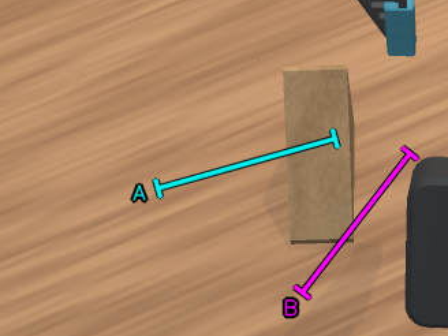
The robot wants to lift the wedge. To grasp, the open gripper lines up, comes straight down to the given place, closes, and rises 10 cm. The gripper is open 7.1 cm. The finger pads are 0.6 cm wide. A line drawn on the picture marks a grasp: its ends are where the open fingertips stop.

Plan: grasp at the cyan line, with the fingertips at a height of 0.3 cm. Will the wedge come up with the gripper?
No
